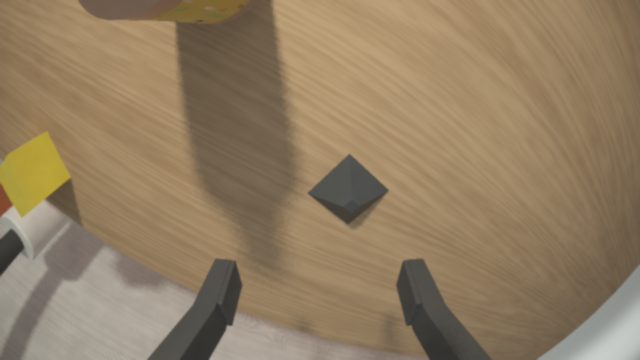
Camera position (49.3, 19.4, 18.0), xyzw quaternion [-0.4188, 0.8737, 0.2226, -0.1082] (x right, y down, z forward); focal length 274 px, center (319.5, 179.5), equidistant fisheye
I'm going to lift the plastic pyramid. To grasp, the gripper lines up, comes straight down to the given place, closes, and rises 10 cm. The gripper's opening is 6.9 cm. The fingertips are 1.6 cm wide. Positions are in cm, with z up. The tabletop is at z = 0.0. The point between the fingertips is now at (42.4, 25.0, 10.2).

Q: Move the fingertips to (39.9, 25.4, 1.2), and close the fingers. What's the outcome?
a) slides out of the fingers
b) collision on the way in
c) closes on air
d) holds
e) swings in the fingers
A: a

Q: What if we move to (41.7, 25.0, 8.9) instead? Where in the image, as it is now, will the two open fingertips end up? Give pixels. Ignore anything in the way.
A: (256, 261) and (399, 260)

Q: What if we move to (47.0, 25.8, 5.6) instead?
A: (190, 163) and (318, 162)

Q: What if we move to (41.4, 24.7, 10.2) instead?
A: (259, 283) and (413, 280)

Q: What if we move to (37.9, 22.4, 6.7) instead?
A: (343, 250) and (454, 245)

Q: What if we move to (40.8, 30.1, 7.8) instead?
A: (214, 289) and (326, 294)

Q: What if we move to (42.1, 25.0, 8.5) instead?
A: (251, 250) and (393, 249)

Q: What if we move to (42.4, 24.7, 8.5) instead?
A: (251, 244) and (396, 243)

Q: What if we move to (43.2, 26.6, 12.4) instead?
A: (189, 312) and (363, 321)
